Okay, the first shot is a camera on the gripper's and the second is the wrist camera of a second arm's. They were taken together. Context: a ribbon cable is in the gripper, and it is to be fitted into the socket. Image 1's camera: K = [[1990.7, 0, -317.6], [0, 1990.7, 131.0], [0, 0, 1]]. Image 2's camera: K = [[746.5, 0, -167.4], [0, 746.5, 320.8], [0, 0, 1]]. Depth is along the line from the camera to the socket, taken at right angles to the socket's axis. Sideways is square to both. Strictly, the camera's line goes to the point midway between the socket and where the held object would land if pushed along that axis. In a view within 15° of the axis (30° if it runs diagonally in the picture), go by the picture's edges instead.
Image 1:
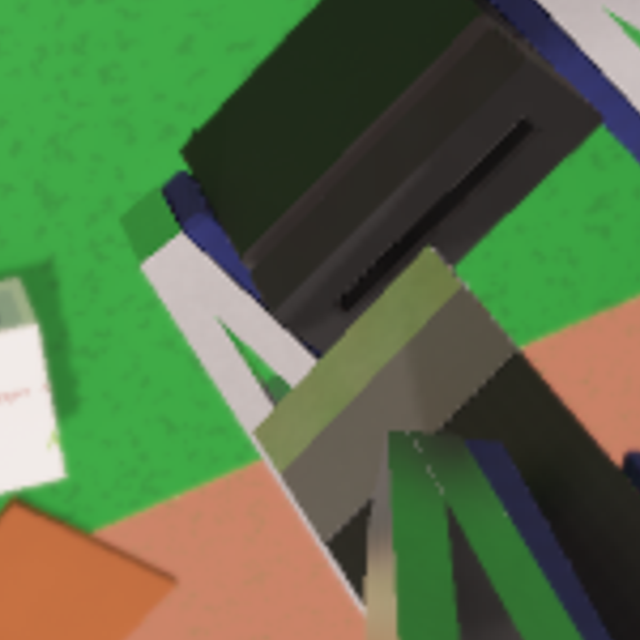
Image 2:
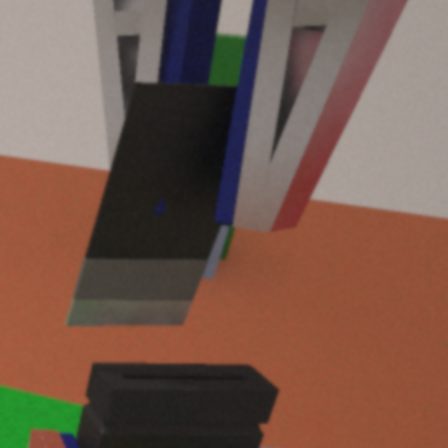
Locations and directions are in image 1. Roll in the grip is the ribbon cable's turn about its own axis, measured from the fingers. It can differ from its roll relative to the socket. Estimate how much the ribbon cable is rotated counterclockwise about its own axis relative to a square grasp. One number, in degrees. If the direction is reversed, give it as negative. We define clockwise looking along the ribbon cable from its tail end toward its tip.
-33
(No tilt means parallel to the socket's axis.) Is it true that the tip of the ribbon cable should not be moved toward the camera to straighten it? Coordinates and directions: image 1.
Yes
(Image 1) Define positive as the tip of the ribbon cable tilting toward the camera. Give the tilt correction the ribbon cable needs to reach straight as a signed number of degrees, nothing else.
-9
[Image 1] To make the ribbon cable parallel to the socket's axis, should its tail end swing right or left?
left
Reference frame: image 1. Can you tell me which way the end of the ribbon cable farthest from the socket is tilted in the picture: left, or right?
Right
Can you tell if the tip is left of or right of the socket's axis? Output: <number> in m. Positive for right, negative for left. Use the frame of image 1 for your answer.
-0.009
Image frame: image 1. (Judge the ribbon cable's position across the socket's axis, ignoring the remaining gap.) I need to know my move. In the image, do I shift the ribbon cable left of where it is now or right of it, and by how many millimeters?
Right of it, 9 mm
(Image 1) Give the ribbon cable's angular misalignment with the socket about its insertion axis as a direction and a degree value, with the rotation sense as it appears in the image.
anticlockwise 3 deg
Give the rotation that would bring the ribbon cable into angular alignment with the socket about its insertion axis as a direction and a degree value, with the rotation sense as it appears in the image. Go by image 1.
clockwise 3 deg
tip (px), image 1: (342, 342)
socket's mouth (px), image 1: (434, 220)
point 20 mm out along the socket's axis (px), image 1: (575, 408)
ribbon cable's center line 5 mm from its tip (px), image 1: (380, 395)
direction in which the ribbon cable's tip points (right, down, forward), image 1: [-0.18, -0.54, 0.82]
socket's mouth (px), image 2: (183, 376)
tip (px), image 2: (124, 324)
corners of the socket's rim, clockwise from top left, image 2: (121, 373), (241, 374), (245, 379), (125, 377)
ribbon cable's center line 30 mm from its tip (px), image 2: (201, 98)
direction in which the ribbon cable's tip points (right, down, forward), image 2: [-0.06, 0.83, 0.56]
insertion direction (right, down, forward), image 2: [-0.05, 0.90, 0.43]
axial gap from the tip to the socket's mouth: 0.006 m
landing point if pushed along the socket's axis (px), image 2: (114, 364)
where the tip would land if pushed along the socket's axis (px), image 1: (309, 289)
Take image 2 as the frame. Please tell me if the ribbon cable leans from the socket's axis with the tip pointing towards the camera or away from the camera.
away
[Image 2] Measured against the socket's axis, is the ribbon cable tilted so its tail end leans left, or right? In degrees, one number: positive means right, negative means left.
5
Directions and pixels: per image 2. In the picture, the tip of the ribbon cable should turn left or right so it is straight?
right
